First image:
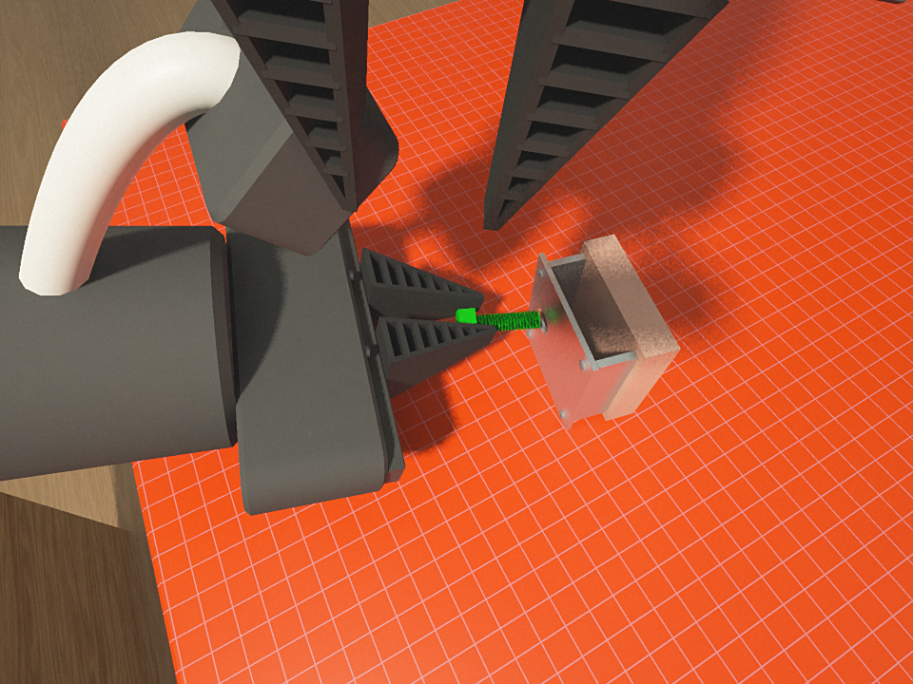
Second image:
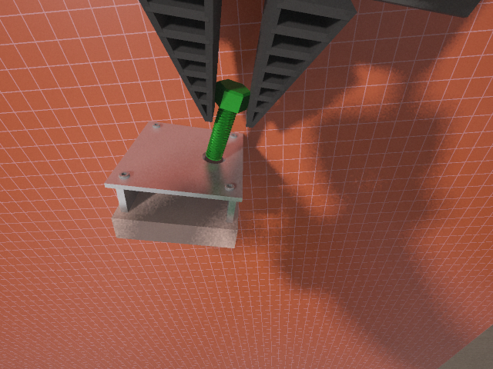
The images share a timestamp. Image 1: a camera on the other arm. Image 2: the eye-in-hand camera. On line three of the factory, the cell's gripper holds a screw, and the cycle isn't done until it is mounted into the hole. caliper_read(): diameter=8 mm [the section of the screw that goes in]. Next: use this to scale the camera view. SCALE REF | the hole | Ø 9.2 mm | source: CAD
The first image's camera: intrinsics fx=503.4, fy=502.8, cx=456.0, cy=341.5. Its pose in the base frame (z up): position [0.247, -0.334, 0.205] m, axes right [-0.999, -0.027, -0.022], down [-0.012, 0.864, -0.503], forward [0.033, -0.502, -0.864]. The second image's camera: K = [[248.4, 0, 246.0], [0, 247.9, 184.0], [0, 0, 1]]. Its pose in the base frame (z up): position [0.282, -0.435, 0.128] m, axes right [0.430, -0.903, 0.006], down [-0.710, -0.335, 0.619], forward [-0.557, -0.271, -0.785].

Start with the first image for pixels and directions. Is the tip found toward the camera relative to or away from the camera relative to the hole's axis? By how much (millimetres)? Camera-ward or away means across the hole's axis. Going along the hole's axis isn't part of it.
Toward, 2 mm
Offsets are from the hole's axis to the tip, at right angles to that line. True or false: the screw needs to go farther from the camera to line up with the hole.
True
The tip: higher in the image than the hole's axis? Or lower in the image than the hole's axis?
Higher
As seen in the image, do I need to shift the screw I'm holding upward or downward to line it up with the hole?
downward
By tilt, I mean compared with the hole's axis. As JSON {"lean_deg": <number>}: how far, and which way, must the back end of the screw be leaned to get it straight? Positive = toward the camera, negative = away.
{"lean_deg": 3.1}
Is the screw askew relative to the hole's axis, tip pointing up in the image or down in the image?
Down
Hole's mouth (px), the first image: (542, 321)
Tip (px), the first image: (538, 319)
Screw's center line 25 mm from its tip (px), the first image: (478, 323)
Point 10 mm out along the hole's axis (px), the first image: (519, 327)
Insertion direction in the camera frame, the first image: [0.96, -0.24, 0.12]
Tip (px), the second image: (213, 156)
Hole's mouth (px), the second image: (214, 156)
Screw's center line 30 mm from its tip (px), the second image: (232, 96)
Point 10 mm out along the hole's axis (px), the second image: (215, 138)
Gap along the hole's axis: 2 mm
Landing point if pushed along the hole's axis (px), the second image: (213, 159)
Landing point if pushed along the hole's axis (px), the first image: (543, 318)
